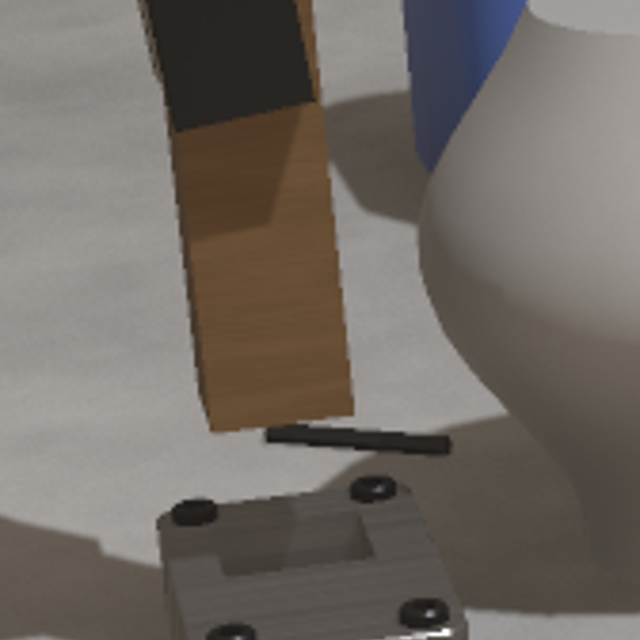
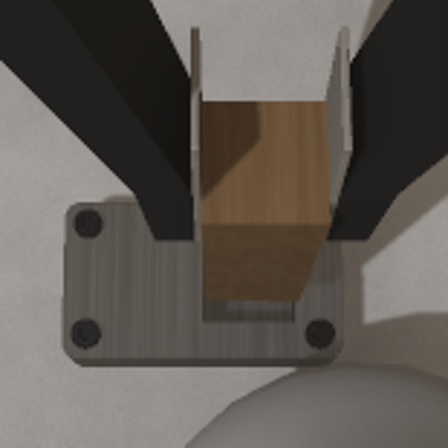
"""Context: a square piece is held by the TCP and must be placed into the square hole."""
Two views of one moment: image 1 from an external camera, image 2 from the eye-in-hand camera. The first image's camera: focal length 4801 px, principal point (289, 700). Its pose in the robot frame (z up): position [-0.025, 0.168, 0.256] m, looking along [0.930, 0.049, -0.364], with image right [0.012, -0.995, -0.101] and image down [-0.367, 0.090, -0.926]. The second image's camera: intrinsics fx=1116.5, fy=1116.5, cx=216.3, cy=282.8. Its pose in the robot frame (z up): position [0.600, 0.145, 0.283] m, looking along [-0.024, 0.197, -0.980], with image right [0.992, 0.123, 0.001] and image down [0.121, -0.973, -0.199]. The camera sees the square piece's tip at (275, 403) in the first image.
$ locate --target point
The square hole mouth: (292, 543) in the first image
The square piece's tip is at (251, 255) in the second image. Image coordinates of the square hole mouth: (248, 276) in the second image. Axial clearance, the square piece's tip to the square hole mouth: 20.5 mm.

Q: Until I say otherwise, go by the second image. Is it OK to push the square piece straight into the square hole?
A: Yes. It's lined up and straight, so guide it straight in.
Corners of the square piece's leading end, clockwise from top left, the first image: (198, 392), (337, 373), (355, 415), (211, 434)
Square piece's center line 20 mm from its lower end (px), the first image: (260, 264)
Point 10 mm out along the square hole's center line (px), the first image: (284, 475)
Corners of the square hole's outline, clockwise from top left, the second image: (202, 231), (294, 231), (295, 321), (202, 321)
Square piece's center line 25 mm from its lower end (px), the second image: (256, 225)
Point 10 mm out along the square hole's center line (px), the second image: (250, 266)
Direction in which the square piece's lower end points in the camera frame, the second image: [0.00, 0.20, 0.98]
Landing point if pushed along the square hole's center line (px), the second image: (248, 275)
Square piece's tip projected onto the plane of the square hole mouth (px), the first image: (290, 543)
